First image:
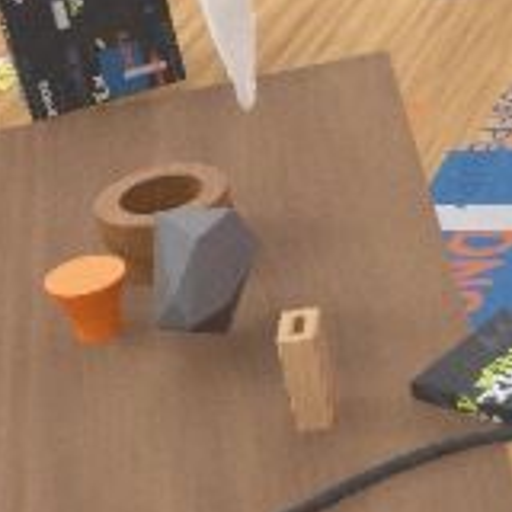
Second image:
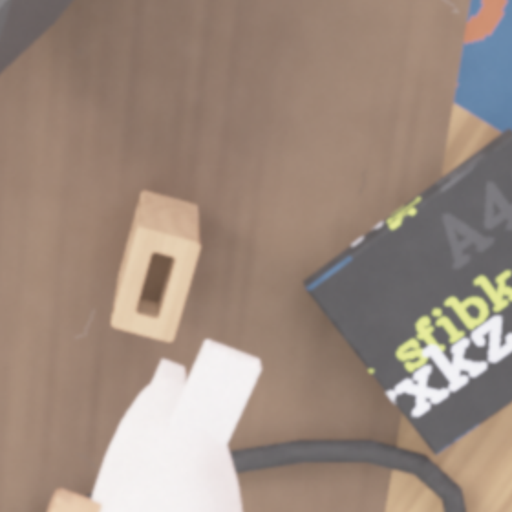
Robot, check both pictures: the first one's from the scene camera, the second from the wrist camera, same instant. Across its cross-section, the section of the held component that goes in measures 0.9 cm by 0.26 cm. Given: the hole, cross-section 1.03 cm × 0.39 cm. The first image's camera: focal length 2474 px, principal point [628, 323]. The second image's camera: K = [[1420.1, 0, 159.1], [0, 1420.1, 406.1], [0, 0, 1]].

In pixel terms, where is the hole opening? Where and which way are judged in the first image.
[297, 324]

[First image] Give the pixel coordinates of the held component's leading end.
[249, 104]

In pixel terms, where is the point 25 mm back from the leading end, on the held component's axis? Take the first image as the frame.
[230, 16]

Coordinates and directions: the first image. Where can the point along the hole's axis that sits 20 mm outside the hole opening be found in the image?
[282, 260]

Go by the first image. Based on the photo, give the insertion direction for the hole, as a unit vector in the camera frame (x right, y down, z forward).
[0.14, 0.86, 0.50]

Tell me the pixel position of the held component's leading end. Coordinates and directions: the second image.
[157, 386]

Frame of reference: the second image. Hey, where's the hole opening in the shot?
[155, 285]

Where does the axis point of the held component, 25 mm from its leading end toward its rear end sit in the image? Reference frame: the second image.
[159, 480]

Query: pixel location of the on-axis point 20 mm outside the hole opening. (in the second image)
[153, 322]

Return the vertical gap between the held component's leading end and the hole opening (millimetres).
63.1 mm

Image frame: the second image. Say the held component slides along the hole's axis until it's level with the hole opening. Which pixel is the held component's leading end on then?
[163, 252]

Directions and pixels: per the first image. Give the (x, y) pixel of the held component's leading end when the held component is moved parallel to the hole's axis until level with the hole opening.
[298, 315]

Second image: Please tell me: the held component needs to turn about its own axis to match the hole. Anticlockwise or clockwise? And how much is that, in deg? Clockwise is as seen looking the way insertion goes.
anticlockwise, 7°

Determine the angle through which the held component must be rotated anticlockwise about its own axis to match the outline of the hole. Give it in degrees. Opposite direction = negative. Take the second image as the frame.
7

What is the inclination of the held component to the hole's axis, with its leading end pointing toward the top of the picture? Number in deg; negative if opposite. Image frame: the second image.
2

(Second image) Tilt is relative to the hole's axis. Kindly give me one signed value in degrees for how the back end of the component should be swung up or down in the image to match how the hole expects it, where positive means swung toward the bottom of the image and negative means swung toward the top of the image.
-2°

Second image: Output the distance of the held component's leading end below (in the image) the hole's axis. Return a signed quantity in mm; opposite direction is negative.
-5.2
